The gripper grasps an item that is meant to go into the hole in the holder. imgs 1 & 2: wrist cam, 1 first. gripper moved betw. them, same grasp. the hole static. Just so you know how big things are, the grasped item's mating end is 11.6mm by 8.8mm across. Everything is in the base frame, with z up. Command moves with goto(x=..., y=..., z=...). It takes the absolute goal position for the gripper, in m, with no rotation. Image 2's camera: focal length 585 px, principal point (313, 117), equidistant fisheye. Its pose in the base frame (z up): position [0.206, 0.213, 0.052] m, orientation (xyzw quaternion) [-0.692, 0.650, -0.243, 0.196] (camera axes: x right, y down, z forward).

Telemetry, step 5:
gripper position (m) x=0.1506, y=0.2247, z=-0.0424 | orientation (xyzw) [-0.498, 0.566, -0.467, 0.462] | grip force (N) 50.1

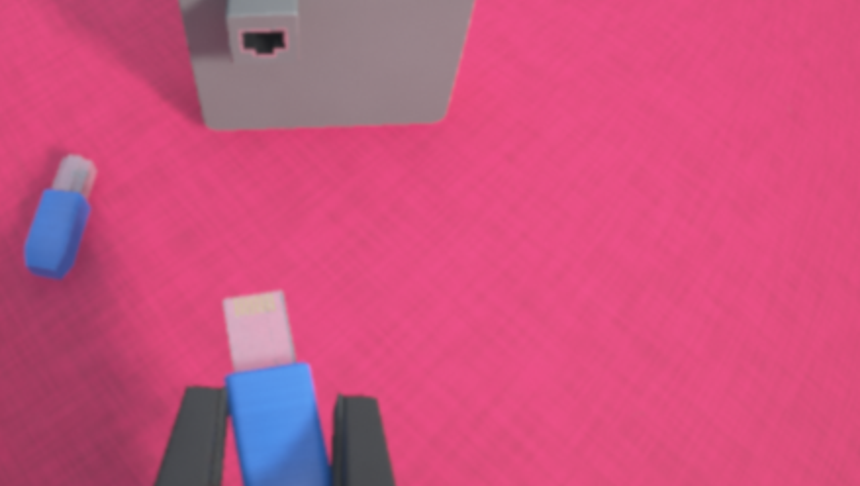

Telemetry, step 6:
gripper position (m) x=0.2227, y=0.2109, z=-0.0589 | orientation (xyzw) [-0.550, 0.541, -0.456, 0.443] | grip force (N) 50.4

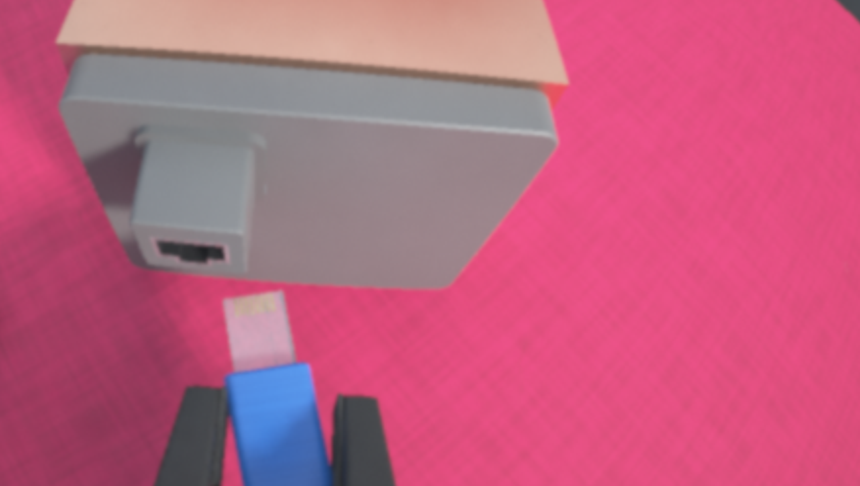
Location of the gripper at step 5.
x=0.1506, y=0.2247, z=-0.0424
